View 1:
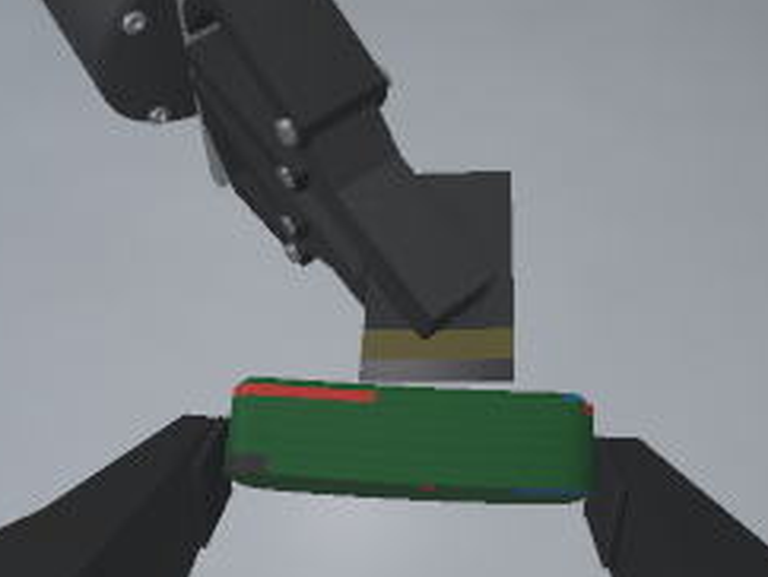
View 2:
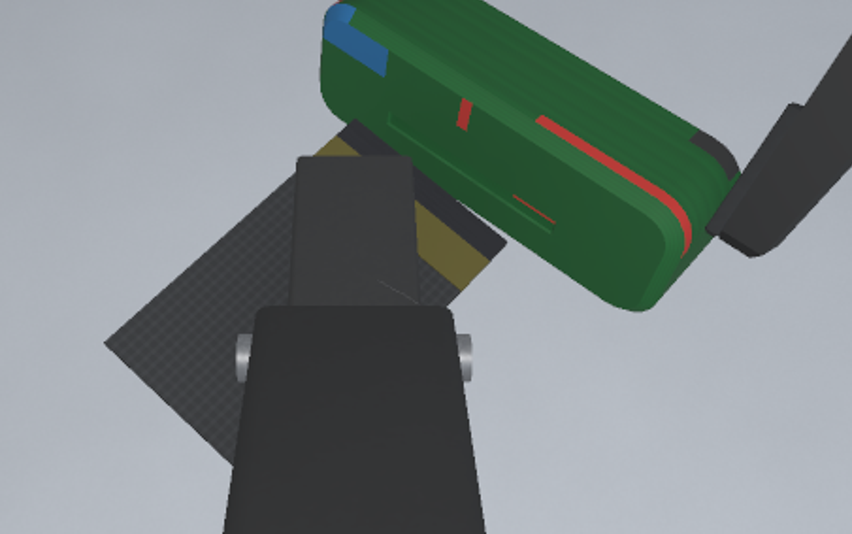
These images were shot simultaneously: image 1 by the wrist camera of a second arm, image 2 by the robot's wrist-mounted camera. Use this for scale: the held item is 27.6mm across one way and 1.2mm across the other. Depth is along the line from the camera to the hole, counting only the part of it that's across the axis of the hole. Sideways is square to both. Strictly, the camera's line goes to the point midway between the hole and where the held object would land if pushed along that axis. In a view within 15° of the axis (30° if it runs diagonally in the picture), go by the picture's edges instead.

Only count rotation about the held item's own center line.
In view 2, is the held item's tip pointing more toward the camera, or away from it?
Away
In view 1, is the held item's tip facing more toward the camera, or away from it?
Toward
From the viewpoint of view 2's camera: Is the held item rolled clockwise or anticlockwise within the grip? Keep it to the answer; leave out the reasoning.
Clockwise
